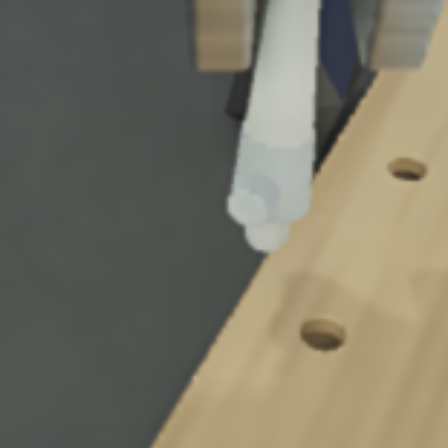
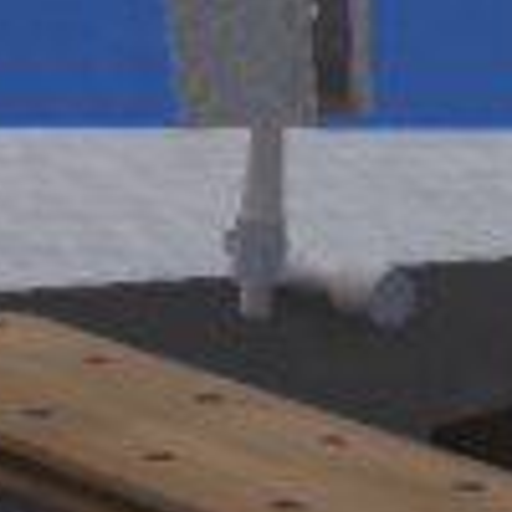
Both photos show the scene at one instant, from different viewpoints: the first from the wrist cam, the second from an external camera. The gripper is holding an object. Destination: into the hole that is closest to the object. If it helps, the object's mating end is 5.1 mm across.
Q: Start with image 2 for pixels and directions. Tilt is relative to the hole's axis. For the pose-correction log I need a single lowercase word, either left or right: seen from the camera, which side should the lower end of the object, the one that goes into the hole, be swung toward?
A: right
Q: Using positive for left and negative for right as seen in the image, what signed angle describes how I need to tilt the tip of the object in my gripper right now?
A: -3°
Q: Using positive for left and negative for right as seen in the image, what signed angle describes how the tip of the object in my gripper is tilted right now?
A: 3°
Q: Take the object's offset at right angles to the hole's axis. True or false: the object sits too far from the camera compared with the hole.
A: True
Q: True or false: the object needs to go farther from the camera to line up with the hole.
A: False
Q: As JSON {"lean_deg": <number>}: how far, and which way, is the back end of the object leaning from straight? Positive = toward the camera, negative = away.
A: {"lean_deg": 5}
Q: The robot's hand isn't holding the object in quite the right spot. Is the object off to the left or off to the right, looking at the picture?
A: It's off to the right.
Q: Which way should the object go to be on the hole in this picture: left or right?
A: left
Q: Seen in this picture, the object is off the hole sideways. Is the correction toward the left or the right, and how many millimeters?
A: Toward the left, 7 mm
